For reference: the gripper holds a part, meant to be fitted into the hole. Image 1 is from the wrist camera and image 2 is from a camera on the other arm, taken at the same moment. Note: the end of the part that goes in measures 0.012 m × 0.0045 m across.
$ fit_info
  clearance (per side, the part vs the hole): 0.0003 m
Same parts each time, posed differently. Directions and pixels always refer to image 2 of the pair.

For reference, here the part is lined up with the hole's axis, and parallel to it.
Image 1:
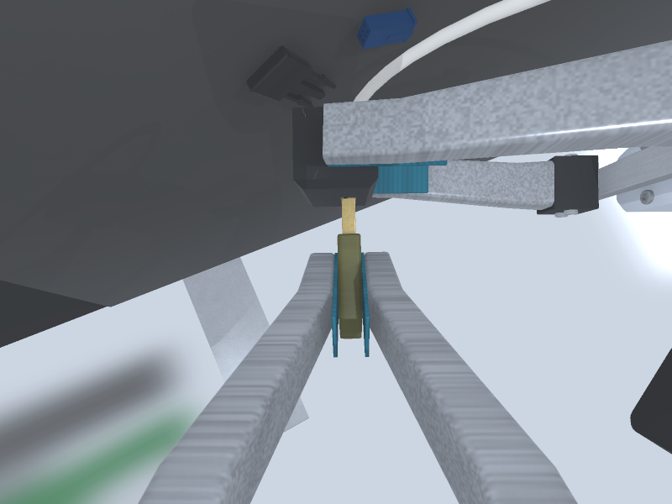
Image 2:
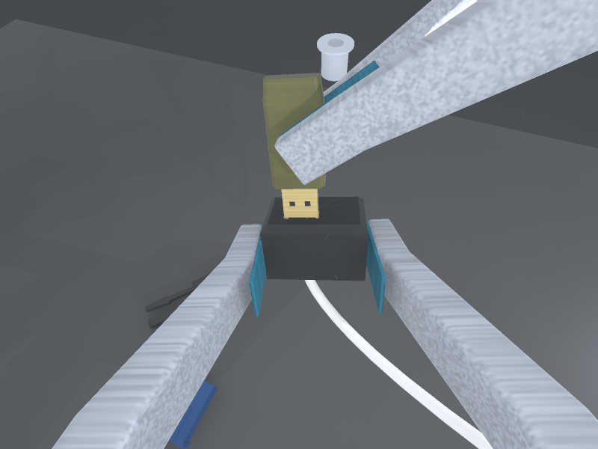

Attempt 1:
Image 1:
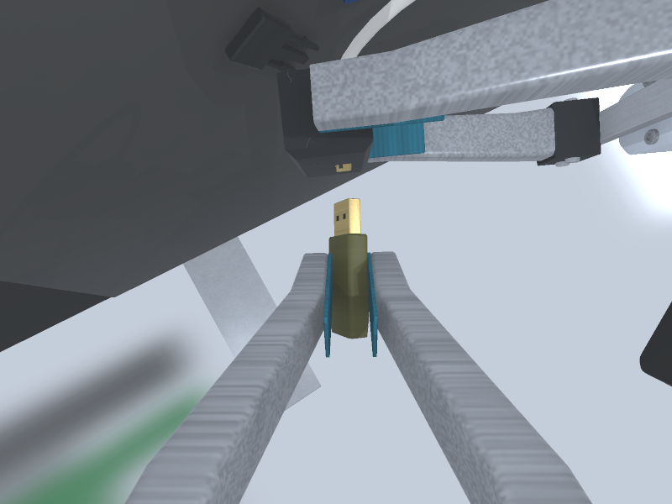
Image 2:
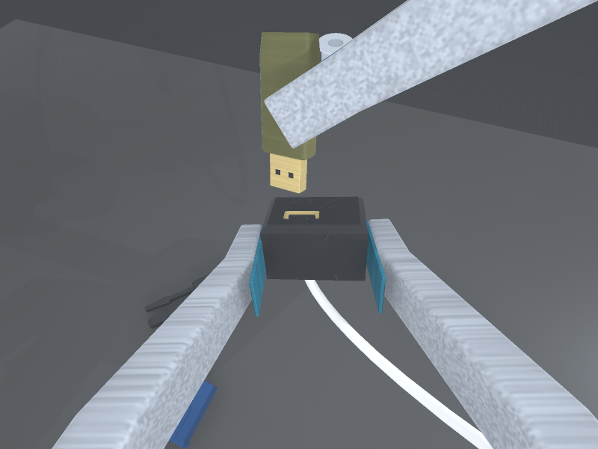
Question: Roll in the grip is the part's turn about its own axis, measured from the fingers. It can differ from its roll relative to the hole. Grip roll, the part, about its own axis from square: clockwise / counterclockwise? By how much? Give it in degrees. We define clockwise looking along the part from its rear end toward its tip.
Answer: clockwise, 26.9 degrees

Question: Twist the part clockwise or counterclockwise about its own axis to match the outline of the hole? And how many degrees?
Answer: counterclockwise, 26.9 degrees

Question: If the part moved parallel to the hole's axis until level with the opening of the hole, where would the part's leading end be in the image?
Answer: [290, 214]

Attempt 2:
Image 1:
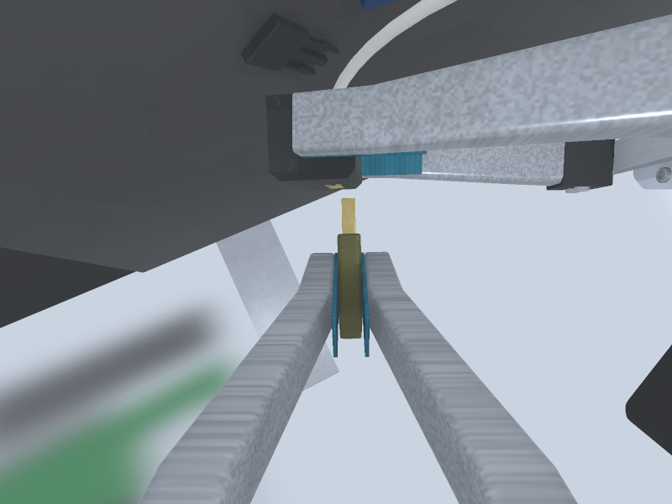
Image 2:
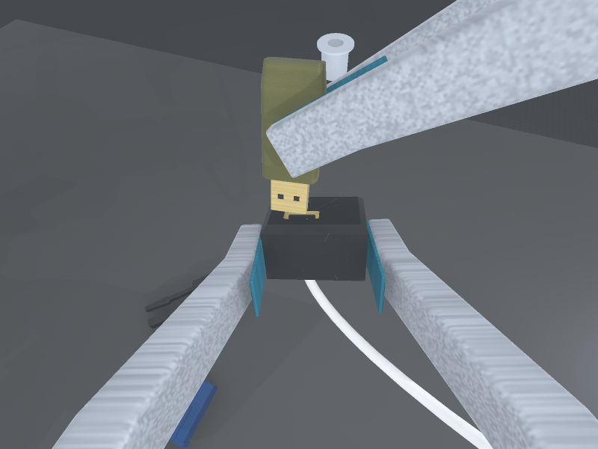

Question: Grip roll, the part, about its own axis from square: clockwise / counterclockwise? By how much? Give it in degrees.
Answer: 0.0 degrees

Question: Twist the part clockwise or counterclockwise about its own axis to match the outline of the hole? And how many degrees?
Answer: counterclockwise, 4.9 degrees

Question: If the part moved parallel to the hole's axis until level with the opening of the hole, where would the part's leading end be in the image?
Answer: [290, 221]

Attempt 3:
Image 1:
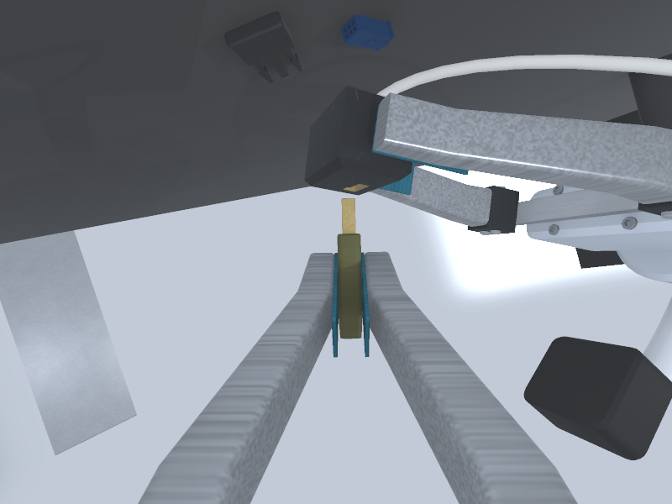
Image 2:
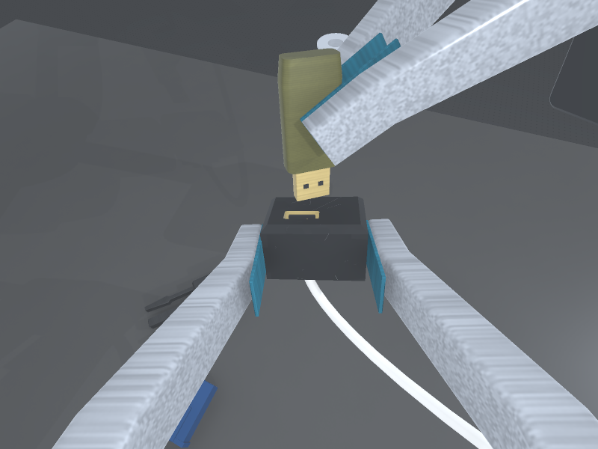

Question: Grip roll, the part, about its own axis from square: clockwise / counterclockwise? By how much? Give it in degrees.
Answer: 0.0 degrees

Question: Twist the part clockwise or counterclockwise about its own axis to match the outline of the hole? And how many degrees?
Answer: clockwise, 22.7 degrees

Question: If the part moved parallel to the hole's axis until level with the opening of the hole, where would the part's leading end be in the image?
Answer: [312, 209]

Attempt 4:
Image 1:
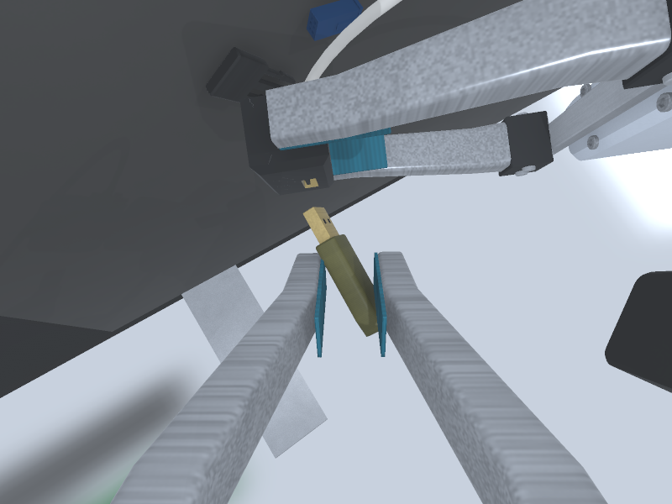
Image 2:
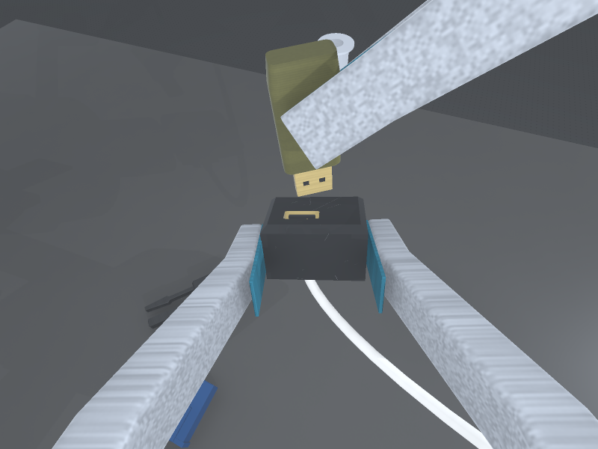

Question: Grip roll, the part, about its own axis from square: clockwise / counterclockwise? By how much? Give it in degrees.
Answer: counterclockwise, 15.0 degrees

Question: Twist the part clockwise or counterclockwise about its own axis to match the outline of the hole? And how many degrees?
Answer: clockwise, 15.2 degrees

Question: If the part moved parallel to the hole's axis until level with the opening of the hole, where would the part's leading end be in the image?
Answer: [314, 215]

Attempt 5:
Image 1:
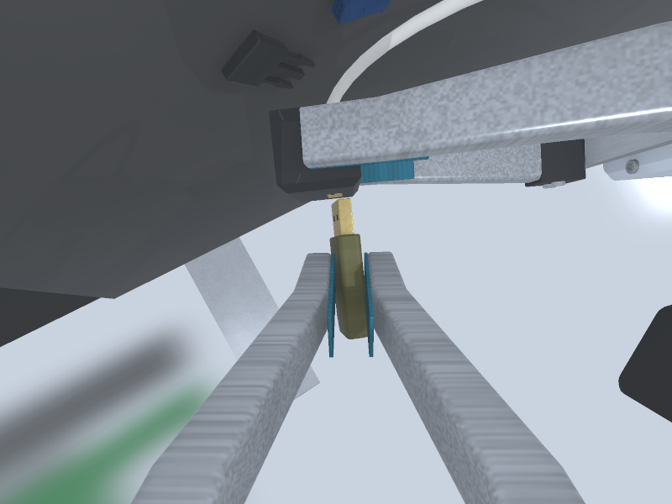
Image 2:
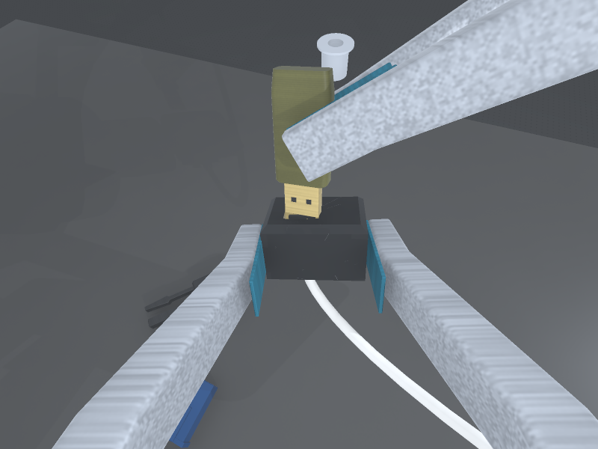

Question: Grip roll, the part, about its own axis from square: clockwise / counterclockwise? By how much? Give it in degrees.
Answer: clockwise, 13.4 degrees

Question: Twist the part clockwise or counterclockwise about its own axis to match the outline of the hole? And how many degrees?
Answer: counterclockwise, 13.4 degrees

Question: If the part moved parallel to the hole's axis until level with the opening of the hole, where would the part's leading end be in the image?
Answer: [303, 217]
